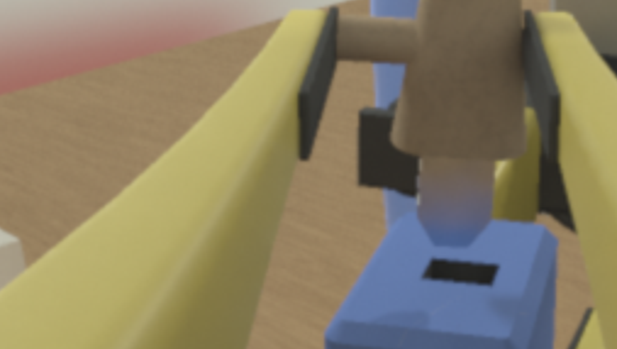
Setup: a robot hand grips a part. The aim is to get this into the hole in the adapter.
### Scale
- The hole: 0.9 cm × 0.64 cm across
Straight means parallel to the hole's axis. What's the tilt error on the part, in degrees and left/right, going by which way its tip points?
3° left
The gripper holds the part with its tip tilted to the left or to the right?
The tip is tilted to the left.
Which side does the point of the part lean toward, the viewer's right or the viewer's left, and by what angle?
The viewer's left, 3°
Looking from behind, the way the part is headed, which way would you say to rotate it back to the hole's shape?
Clockwise.
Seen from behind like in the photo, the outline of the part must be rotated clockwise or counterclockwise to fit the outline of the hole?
clockwise
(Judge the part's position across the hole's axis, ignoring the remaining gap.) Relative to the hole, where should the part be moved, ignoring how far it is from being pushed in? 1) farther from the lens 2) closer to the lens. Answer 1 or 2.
1
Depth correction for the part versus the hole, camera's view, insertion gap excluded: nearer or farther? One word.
farther
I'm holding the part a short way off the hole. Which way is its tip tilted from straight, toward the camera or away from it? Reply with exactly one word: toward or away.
away
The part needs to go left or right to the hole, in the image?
Right
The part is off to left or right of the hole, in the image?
Left
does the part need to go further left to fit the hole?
no
